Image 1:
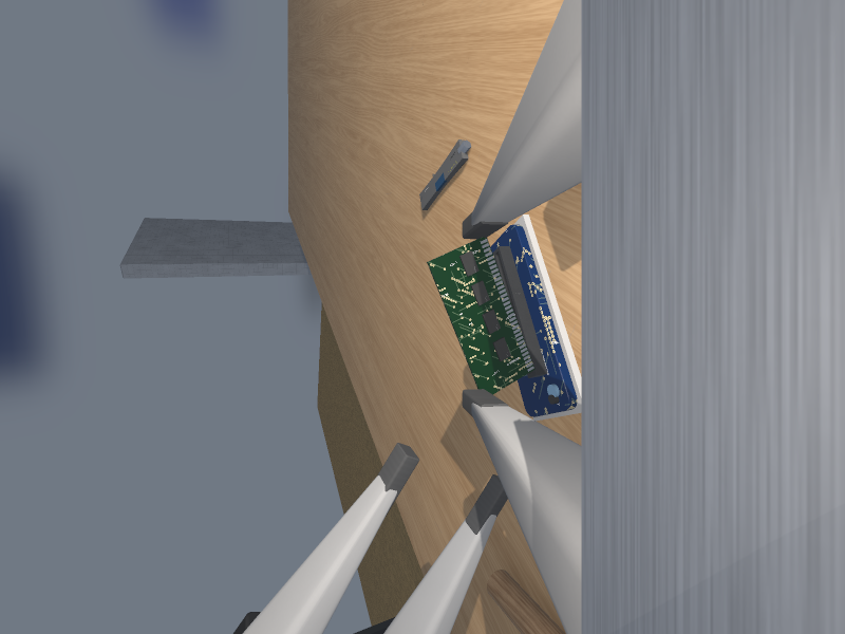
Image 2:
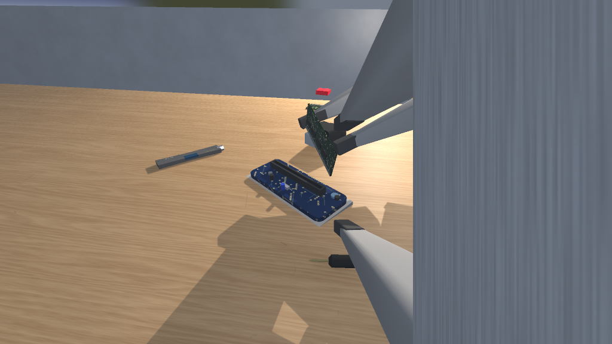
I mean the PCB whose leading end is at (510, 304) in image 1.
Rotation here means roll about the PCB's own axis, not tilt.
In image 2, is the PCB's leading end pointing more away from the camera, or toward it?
Away
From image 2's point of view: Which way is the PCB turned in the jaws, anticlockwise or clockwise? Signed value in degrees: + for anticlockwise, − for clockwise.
-4
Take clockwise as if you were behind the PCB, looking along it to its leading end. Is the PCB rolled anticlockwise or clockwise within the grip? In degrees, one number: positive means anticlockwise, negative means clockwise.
-4
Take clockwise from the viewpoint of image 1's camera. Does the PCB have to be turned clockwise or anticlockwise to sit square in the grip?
Anticlockwise
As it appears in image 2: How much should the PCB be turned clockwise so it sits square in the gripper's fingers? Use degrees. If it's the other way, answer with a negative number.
-4
